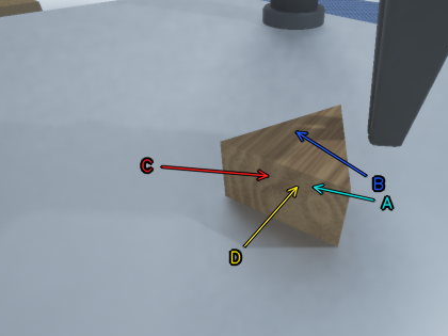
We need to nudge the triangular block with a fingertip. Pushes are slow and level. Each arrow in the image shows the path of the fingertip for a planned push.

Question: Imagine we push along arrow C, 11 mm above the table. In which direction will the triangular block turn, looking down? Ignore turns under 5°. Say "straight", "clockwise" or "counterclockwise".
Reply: counterclockwise
